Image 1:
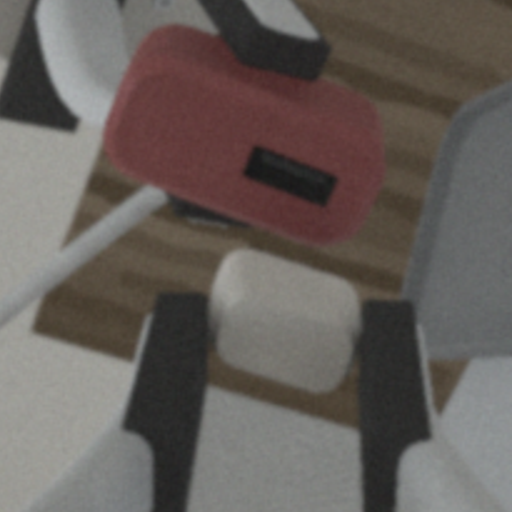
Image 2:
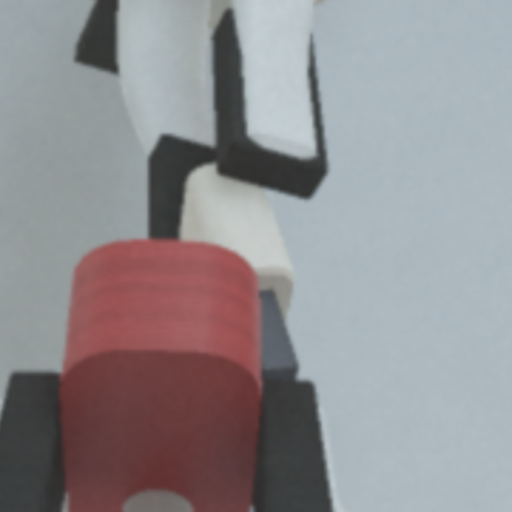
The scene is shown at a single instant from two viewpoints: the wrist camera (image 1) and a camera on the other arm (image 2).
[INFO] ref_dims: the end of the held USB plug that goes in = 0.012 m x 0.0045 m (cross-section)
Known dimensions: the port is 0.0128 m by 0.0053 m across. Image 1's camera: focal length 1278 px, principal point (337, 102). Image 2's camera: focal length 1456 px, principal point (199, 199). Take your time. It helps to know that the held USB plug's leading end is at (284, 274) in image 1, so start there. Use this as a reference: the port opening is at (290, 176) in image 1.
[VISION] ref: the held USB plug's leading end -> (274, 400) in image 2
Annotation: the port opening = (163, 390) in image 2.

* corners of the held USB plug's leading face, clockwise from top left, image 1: (249, 246), (330, 273), (320, 302), (239, 276)
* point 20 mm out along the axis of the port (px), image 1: (283, 243)
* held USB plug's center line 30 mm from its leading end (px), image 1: (284, 341)
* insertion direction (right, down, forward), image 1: [0.01, -0.36, 0.93]
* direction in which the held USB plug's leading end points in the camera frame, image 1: [-0.04, -0.13, 0.99]
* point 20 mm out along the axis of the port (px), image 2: (168, 261)
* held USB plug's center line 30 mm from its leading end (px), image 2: (217, 213)
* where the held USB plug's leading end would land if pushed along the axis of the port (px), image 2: (275, 418)
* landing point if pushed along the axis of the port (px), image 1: (285, 265)
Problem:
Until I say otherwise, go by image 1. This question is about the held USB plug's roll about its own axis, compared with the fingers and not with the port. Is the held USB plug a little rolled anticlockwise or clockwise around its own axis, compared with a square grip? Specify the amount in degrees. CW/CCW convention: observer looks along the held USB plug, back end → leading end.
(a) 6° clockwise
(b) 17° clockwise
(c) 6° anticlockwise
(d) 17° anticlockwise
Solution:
b
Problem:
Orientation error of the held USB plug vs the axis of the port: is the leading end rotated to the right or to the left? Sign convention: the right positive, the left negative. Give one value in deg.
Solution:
-1
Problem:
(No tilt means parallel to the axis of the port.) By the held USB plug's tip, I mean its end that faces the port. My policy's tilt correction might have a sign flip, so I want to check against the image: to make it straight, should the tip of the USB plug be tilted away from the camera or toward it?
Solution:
The tip should be tilted toward the camera.
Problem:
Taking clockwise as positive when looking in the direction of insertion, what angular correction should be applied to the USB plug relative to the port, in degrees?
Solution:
4°
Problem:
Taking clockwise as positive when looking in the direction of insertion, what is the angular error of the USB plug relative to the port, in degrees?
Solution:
-4°
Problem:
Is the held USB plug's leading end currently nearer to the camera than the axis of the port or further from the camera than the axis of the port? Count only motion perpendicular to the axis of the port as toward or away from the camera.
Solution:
further
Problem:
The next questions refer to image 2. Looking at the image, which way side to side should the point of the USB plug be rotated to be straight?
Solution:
Left
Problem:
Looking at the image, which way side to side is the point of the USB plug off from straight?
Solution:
Right
